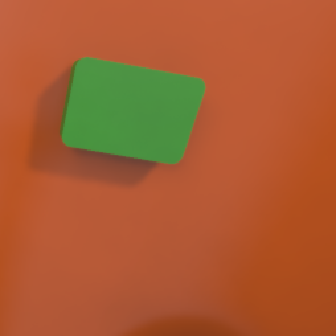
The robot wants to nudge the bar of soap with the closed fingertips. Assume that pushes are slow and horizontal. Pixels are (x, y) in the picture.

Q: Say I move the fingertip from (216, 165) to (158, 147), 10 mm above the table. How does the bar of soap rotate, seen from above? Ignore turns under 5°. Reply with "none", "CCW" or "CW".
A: CW
